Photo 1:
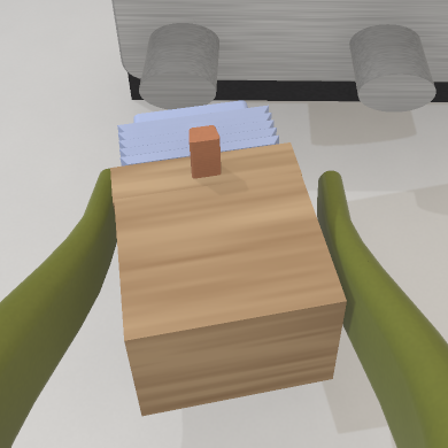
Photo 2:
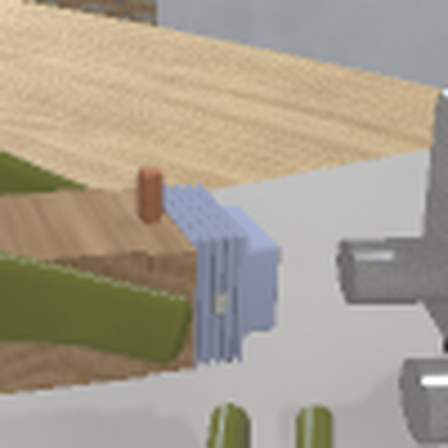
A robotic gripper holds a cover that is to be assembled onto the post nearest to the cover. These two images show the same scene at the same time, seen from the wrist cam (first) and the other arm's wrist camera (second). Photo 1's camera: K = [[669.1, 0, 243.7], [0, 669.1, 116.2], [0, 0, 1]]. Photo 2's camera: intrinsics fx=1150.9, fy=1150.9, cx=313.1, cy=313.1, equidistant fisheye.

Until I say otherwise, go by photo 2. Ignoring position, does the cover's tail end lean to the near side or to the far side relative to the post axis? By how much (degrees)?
Near side, 11°
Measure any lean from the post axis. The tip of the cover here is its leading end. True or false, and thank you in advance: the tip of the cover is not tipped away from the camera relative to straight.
False
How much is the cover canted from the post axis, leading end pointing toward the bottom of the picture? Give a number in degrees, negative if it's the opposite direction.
-4
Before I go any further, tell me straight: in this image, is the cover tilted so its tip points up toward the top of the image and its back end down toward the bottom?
Yes
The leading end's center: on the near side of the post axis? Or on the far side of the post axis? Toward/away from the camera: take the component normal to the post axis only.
Near side
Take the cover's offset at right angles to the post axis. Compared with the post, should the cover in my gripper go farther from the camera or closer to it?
It should go farther from the camera.
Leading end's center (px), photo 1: (192, 136)
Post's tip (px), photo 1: (177, 91)
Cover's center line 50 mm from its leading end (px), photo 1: (230, 321)
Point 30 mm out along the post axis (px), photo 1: (166, 175)
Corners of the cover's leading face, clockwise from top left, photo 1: (132, 113), (246, 98), (246, 156), (141, 171)
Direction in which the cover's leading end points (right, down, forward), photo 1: [-0.19, -0.66, 0.73]
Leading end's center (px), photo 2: (255, 265)
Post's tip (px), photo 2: (346, 271)
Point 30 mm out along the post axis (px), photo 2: (210, 273)
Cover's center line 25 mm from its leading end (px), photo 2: (141, 276)
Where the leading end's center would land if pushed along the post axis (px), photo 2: (353, 264)
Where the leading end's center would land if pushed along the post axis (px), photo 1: (198, 79)
